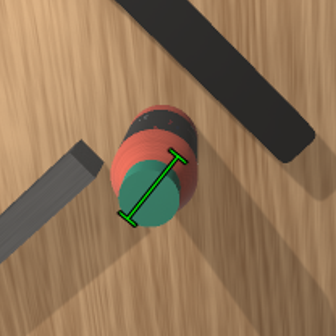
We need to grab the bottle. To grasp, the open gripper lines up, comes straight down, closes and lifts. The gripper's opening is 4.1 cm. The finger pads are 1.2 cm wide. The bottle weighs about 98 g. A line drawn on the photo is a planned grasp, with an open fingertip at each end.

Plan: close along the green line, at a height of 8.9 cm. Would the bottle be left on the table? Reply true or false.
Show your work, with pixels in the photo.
Open fingertips: (127, 218) and (178, 156)
Way in: clear.
The fingers overlap it by 1.7 cm from their tips.
Width at the pads: 2.7 cm
Once gripped, the pads press on it head-on.
Weight: about 98 g
Center of mass: (157, 160), 0.1 cm horizontally from the middle of where it's gripped
The pads can hold that.
Answer: false
